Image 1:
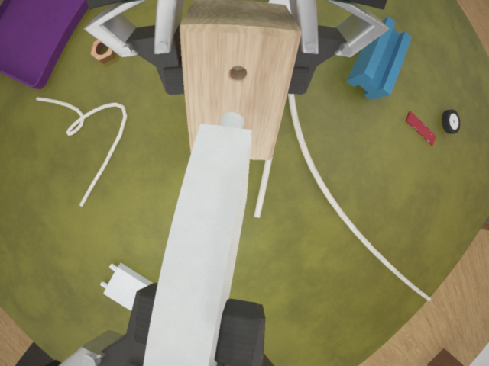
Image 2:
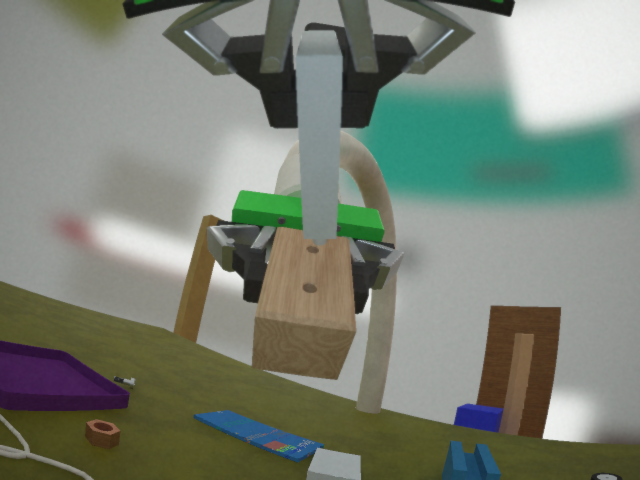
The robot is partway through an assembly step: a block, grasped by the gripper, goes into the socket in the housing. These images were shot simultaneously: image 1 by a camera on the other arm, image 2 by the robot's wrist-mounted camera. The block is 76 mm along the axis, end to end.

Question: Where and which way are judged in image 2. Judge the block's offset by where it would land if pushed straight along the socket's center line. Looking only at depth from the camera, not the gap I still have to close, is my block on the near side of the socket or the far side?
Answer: It's on the far side.
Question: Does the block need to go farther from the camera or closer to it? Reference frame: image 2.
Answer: Closer to the camera, by 2.8 mm.
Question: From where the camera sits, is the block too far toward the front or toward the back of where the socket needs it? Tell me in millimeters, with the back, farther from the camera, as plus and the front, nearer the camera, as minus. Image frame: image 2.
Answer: +2.8 mm
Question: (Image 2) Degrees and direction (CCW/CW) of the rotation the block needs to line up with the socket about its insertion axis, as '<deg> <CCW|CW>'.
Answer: 3 CW
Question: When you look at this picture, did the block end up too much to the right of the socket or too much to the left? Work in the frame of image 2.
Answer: left
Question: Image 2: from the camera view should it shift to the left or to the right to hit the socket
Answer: to the right
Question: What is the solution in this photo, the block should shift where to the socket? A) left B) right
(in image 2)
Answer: B
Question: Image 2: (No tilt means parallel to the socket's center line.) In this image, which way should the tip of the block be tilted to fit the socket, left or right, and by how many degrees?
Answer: Left, 9 degrees
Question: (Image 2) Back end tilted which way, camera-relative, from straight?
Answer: Toward the camera.
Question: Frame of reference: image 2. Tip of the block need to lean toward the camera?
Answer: Yes
